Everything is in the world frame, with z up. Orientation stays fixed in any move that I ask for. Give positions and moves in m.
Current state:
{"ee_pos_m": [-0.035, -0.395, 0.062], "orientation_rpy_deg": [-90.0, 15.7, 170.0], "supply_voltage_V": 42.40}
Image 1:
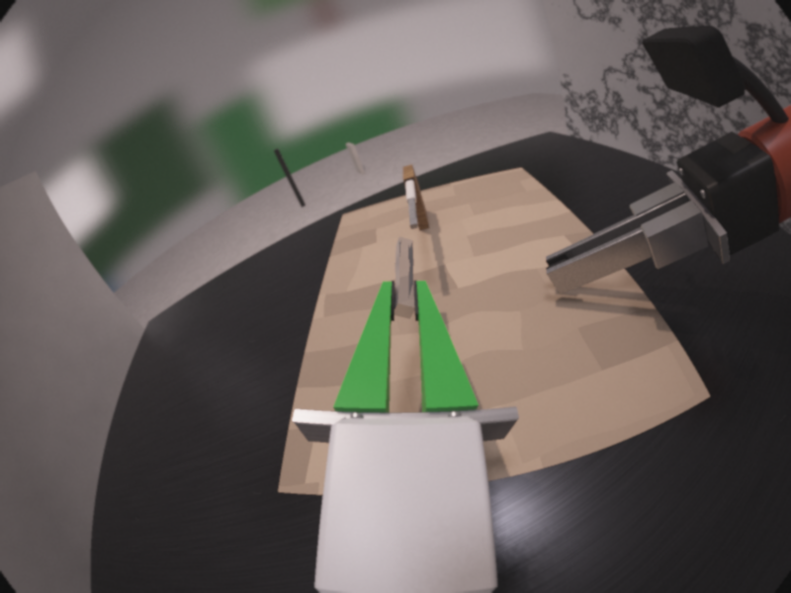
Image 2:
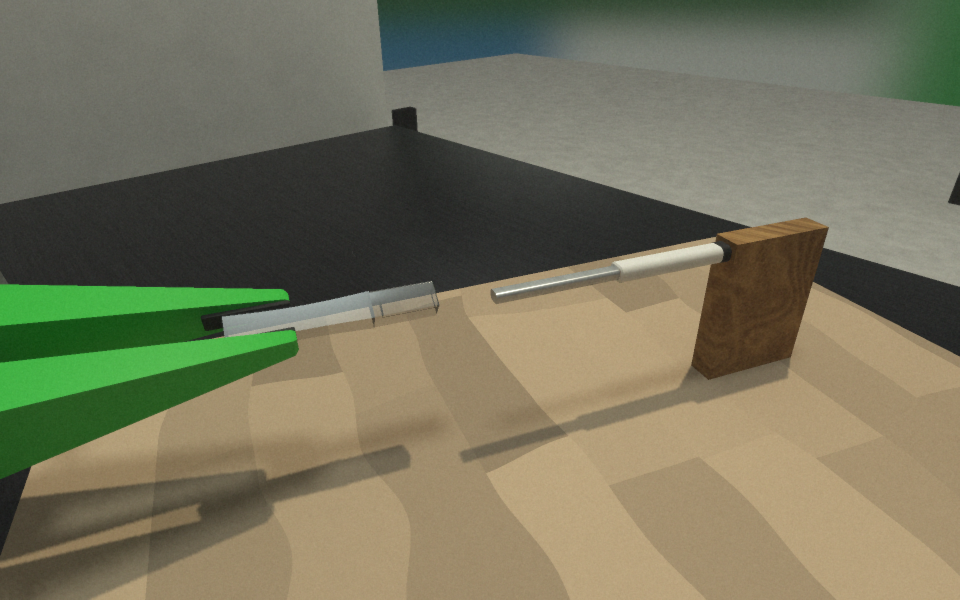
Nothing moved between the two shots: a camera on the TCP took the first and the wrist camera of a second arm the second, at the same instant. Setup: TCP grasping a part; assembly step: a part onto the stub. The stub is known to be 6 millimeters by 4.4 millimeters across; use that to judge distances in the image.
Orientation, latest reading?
[-90.0, 15.7, 170.0]

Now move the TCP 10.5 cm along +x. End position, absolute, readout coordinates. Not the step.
[0.070, -0.395, 0.062]
